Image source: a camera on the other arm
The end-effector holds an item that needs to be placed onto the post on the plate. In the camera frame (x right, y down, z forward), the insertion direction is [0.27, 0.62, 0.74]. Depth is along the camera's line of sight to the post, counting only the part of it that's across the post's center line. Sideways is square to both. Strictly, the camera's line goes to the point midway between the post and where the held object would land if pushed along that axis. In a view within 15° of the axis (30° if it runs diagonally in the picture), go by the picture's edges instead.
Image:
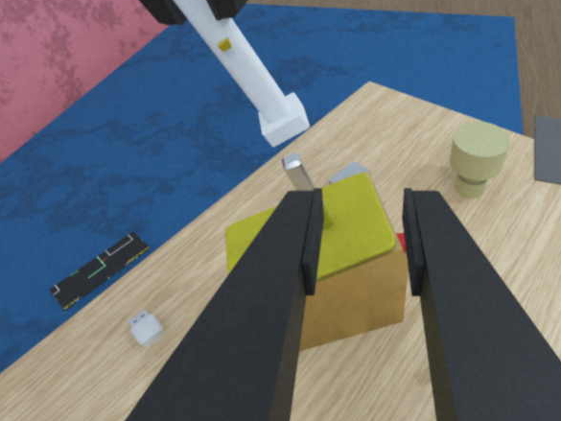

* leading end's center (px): (288, 125)
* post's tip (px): (289, 159)
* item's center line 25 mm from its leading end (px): (258, 85)
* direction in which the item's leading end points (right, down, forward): [0.39, 0.58, 0.71]
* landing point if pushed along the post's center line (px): (306, 160)
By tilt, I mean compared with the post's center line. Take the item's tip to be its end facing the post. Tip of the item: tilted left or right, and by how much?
Right by 7°
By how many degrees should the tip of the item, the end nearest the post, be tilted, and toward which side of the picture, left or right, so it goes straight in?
7° to the left
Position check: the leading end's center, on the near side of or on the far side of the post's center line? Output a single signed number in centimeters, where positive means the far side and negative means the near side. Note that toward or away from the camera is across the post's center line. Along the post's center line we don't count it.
-0.70
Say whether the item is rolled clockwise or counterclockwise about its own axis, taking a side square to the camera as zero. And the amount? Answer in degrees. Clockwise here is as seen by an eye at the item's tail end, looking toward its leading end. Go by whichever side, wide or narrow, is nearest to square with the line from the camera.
12 degrees clockwise
